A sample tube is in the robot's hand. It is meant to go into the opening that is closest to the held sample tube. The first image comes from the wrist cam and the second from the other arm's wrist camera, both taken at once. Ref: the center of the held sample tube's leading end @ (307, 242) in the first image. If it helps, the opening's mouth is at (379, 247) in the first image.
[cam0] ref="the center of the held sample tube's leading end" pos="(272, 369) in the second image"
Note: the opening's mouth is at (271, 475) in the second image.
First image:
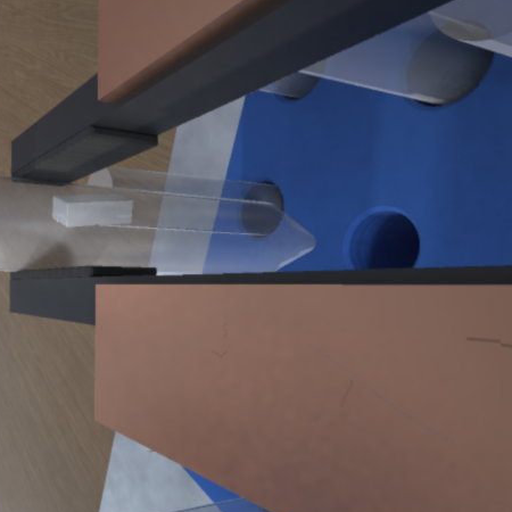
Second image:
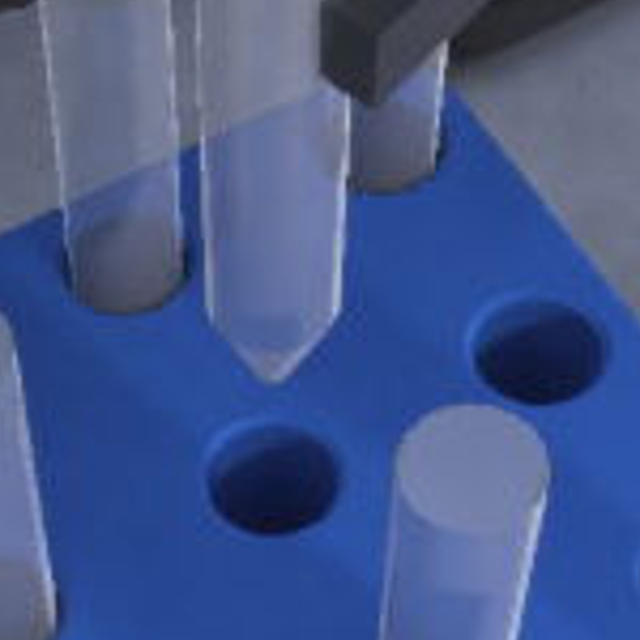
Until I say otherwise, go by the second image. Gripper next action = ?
It's lined up and straight, so guide it straight in.
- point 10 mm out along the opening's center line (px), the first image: (352, 245)
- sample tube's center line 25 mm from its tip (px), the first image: (226, 237)
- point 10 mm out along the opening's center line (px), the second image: (272, 436)
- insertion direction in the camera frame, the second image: [0.06, 0.43, 0.90]
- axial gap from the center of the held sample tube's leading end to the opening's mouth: 26 mm
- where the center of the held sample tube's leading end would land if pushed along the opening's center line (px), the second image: (271, 475)
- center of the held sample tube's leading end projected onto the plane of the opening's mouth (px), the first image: (379, 246)
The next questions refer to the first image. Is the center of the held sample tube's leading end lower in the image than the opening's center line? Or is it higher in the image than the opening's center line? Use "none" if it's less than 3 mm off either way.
none
